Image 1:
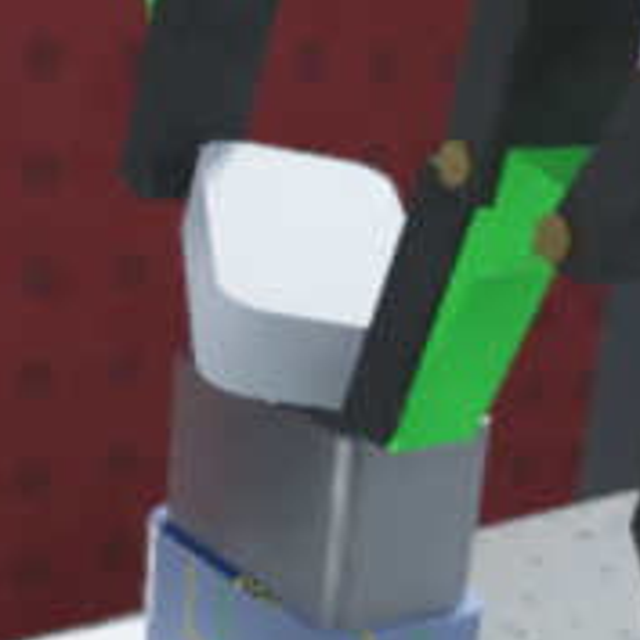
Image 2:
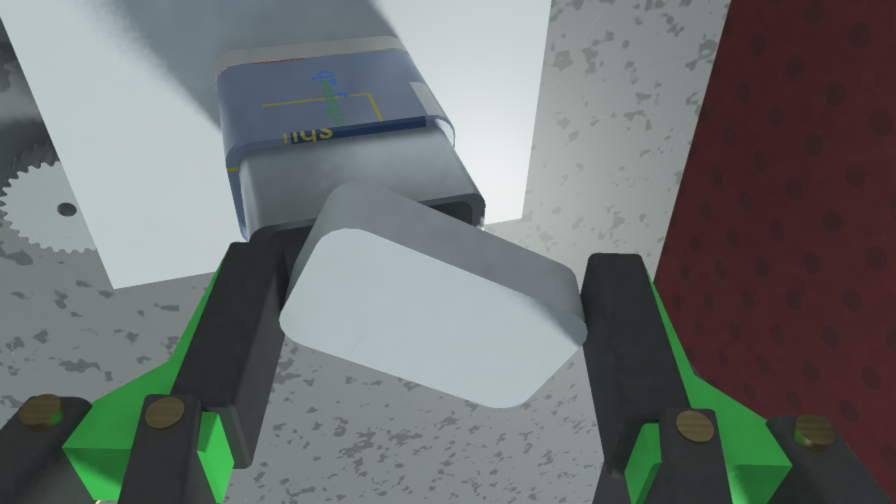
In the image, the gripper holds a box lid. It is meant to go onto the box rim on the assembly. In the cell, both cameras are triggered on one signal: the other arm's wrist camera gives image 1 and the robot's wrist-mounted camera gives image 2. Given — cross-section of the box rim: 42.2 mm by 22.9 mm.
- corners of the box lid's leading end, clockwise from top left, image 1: [180, 211], [362, 243], [420, 423], [197, 390]
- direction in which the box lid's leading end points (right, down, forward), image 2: [0.01, -0.65, 0.76]
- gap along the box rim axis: 7.9 mm
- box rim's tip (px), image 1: [323, 383]
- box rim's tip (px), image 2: [374, 258]
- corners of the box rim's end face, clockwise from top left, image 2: [245, 229], [487, 190], [478, 282], [266, 324]
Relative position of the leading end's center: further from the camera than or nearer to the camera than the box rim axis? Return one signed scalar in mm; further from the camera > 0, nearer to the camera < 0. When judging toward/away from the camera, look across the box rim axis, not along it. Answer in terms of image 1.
7.7
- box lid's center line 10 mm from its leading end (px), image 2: [434, 320]
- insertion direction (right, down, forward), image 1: [-0.06, 0.95, 0.30]
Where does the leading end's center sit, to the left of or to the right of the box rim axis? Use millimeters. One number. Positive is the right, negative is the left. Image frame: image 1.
-5.3
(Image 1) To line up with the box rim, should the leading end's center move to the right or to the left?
right
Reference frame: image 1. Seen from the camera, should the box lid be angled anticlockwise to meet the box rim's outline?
Yes
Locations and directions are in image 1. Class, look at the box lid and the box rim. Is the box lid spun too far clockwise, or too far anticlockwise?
clockwise
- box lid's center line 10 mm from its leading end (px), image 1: [308, 243]
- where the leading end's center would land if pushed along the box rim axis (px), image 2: [423, 251]
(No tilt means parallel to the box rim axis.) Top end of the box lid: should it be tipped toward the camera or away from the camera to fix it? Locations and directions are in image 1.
away
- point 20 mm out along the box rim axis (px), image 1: [337, 232]
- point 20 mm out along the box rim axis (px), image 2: [402, 338]
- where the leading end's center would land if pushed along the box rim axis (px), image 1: [284, 364]
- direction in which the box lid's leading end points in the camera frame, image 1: [-0.22, 0.82, 0.53]
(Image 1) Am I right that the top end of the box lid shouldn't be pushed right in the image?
Yes
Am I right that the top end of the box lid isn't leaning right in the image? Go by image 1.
No
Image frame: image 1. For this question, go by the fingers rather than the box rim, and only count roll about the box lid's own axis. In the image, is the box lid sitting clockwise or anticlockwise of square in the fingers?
clockwise
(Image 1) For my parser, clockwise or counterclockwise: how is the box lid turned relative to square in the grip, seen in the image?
clockwise
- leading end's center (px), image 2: [435, 279]
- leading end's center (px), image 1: [289, 308]
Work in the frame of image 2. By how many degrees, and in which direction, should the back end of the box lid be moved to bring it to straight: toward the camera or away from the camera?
5°, away from the camera
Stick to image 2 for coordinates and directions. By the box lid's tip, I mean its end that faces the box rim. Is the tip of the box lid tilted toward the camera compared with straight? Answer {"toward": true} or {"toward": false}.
{"toward": false}
